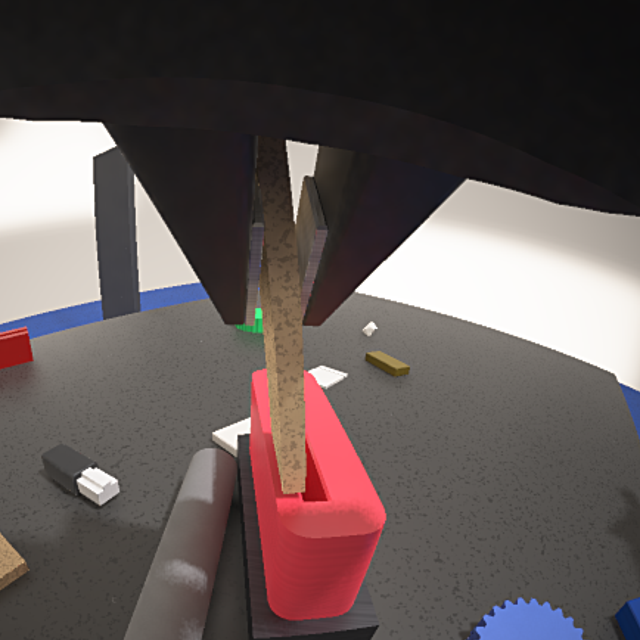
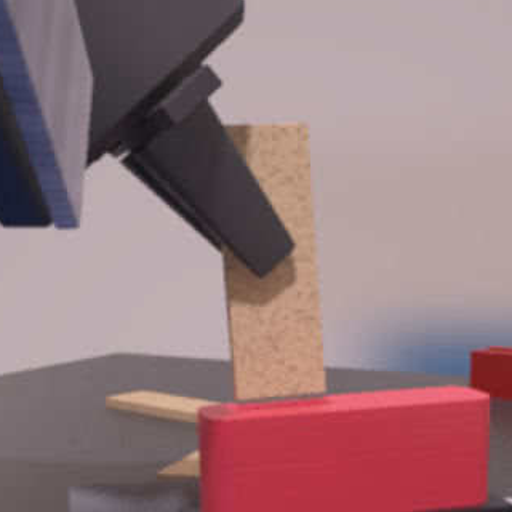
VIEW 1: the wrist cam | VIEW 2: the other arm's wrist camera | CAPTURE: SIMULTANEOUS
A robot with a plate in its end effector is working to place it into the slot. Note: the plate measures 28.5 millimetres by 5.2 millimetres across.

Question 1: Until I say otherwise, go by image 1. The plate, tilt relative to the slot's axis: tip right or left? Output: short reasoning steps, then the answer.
Tip at [286, 457]
50 mm back along its center line: [273, 258]
If it were straight, that would be at [300, 257]
The difference has a component of 26.8 px left
At about 4.82 px/mm, that's 26.8 / 4.82 = 5.6 mm
Its back end leans asin(5.6 / 50) = 6° that way, so its tip points right
Final answer: right

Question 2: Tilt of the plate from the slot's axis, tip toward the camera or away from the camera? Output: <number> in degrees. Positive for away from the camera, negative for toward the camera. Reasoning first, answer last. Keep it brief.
If it were straight, the plate would be seen about 55° from end-on
It's seen about 53° from end-on
Its back end leans 55 - 53 = 2° toward the camera, so its tip points away from the camera
Final answer: 2

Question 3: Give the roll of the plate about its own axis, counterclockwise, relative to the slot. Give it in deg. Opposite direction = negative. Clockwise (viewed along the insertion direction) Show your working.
Across its tip, its midline runs from [276, 458] to [296, 456]
Matched to the slot, that would run from [276, 458] to [296, 455]
So it's rolled about 1° clockwise
Final answer: -1

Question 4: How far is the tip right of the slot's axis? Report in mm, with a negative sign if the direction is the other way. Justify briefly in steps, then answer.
Tip at [286, 457], slot at [304, 463]
Gap along the axis ≈ 1.9 mm
Pushed straight in, it lands at [285, 463]
Its miss has a component of 18.6 px left
Scale that way ≈ 3.78 px/mm
Offset = 18.6 / 3.78 = 4.9 mm
Final answer: -4.9
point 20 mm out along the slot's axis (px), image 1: [313, 394]
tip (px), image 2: [279, 395]
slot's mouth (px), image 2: [284, 404]
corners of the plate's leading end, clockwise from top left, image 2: [233, 399], [320, 391], [325, 392], [237, 400]
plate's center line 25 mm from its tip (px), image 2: [274, 315]
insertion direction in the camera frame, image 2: [0.03, 0.97, 0.23]
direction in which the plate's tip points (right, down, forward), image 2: [0.07, 0.99, 0.12]
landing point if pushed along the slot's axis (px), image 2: [280, 402]
